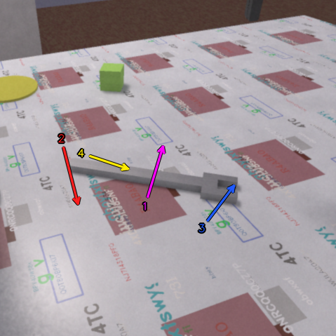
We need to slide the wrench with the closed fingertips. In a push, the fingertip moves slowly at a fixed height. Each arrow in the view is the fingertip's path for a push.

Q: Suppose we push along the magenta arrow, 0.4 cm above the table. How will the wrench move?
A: It slides, and turns clockwise by about 30° (seen from above).
